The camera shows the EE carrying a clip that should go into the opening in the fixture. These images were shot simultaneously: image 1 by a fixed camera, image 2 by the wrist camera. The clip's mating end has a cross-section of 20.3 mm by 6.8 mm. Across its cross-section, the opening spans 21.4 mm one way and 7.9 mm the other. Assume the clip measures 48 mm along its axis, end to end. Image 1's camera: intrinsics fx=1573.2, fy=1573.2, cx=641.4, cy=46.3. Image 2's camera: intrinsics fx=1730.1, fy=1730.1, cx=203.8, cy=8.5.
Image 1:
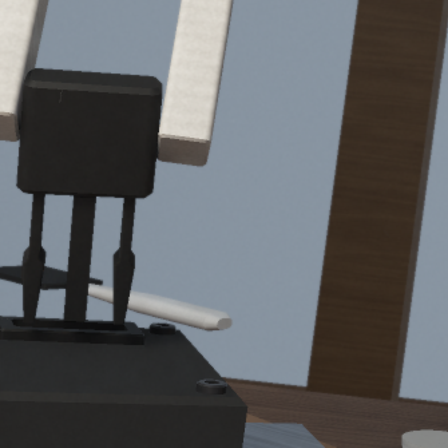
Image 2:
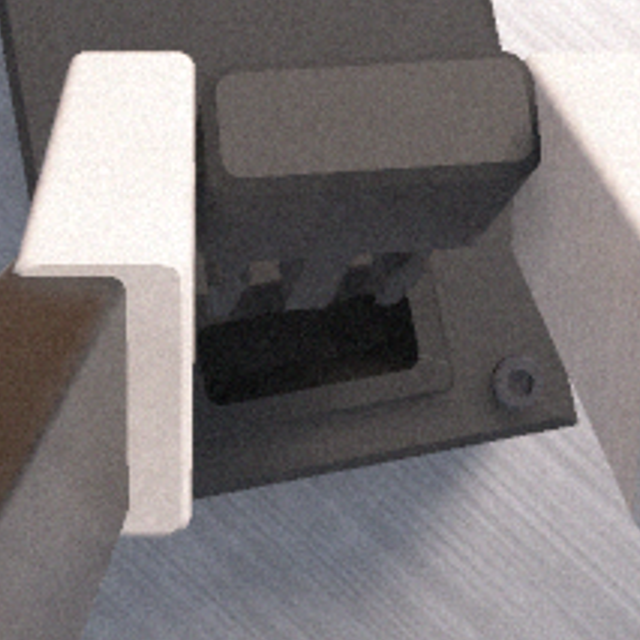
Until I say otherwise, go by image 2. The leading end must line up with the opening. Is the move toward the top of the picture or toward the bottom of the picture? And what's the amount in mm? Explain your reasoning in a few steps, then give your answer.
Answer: Leading end at (300, 275), opening at (308, 347)
Gap along the axis ≈ 3.2 mm
Pushed straight in, it lands at (297, 274)
Its miss has a component of 73.2 px toward the top of the picture
Scale that way ≈ 10.31 px/mm
Offset = 73.2 / 10.31 = 7.1 mm
Answer: down, 7.1 mm
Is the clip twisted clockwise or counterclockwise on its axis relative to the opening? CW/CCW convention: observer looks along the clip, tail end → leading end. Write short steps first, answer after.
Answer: Across its leading end, its midline runs from (206, 281) to (393, 269)
Matched to the opening, that would run from (208, 292) to (391, 258)
So it's rolled about 7° clockwise
Answer: clockwise
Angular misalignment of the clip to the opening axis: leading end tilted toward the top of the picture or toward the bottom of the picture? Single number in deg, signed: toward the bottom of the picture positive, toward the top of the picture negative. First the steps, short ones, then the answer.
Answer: Leading end at (300, 275)
30 mm back along its center line: (341, 188)
If it were straight, that would be at (331, 290)
The difference has a component of 101.3 px toward the top of the picture
At about 12.6 px/mm, that's 101.3 / 12.6 = 8.0 mm
Its tail end leans asin(8.0 / 30) = 15° that way, so its leading end points toward the bottom of the picture
Answer: 15
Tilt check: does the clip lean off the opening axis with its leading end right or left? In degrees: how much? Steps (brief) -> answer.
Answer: Leading end at (300, 275)
30 mm back along its center line: (341, 188)
If it were straight, that would be at (331, 290)
The difference has a component of 11.8 px right
At about 12.46 px/mm, that's 11.8 / 12.46 = 0.9 mm
Its tail end leans asin(0.9 / 30) = 2° that way, so its leading end points left
Answer: left, 2°
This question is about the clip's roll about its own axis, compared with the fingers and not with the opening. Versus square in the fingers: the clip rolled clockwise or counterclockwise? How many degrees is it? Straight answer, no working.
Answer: counterclockwise, 5°
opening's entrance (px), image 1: (70, 325)
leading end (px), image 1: (74, 315)
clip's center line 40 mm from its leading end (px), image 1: (91, 120)
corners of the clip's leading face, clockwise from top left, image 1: (25, 307), (124, 309), (124, 324), (23, 322)
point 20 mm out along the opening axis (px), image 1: (84, 224)
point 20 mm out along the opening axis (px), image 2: (328, 366)
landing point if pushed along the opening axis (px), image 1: (72, 332)
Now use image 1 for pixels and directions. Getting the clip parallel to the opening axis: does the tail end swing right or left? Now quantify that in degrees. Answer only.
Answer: right, 3°
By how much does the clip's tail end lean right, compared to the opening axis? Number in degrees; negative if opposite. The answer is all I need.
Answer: -3
